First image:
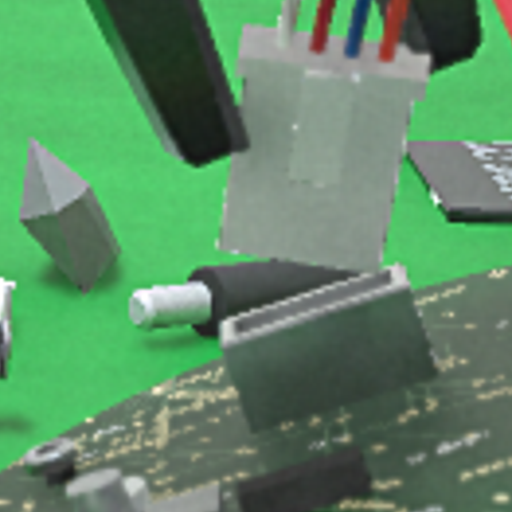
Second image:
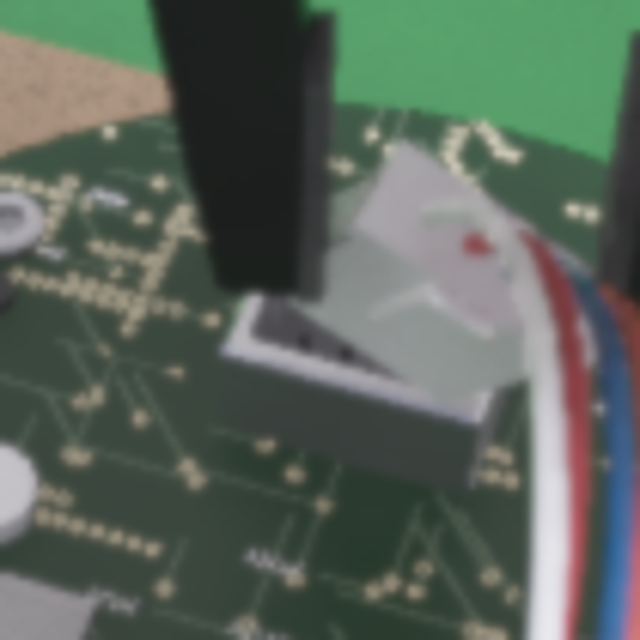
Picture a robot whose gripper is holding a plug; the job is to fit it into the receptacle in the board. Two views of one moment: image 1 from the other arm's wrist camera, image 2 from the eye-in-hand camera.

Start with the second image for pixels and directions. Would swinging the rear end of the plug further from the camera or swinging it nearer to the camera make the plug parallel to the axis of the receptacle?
Further
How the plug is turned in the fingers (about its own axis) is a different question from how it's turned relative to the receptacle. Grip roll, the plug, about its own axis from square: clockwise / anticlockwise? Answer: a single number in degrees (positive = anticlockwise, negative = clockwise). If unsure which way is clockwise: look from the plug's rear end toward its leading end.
-26.7
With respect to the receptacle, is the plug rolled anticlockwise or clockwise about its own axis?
Clockwise
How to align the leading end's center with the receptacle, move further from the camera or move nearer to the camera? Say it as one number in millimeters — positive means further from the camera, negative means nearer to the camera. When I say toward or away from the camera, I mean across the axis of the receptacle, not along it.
2
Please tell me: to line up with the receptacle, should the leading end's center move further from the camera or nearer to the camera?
Further
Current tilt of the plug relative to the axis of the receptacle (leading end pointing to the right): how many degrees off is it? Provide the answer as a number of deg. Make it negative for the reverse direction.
-19.0
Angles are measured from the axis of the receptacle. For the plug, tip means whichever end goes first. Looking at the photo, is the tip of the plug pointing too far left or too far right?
It's pointing too far left.
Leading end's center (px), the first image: [299, 248]
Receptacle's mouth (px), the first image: [311, 302]
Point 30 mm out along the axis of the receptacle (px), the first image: [207, 5]
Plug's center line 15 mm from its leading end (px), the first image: [324, 109]
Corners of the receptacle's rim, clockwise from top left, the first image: [232, 320], [389, 269], [393, 284], [232, 336]
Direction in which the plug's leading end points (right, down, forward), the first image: [-0.02, 0.80, 0.59]
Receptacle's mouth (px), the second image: [368, 335]
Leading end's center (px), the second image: [372, 310]
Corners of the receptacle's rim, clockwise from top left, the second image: [274, 272], [491, 332], [466, 400], [245, 338]
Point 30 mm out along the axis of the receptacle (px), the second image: [390, 35]
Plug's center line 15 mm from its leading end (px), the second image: [456, 275]
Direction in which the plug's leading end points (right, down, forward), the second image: [-0.42, 0.16, 0.89]
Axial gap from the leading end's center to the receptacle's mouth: 6 mm
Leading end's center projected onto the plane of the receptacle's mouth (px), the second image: [368, 363]
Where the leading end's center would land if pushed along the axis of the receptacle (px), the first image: [319, 306]
